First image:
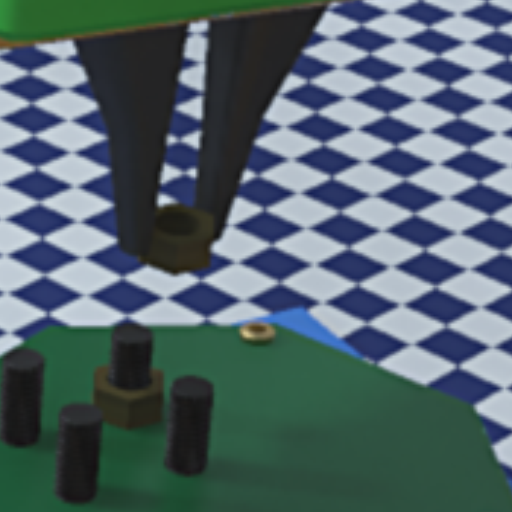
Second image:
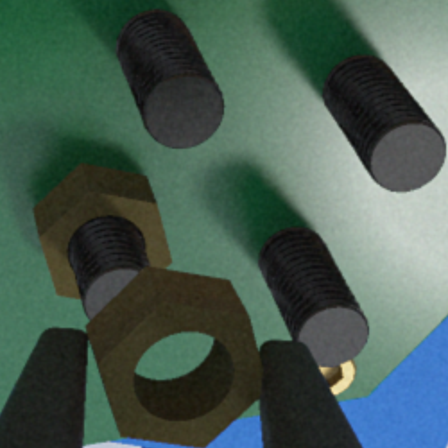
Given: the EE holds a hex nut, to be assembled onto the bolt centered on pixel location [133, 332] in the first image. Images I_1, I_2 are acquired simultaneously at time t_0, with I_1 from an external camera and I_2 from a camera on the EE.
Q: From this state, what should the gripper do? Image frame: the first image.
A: Tilt the hex nut's rear end 4 deg away from the viewer, pivoting on its leading end. Move the hex nut 6 mm to the left and 6 mm away from the viewer. Then push it straight on.
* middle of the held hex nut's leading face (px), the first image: (173, 255)
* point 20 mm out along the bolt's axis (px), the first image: (140, 236)
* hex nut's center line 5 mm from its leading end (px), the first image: (176, 231)
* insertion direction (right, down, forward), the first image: [-0.03, 0.86, 0.51]
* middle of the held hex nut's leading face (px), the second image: (166, 337)
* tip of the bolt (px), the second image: (121, 300)
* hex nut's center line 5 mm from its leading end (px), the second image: (179, 366)
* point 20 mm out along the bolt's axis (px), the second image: (155, 419)
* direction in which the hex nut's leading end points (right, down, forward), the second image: [-0.13, -0.44, 0.89]
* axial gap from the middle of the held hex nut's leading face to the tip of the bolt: 20 mm
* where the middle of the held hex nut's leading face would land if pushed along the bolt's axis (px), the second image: (129, 224)
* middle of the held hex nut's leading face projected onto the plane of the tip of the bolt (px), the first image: (165, 351)
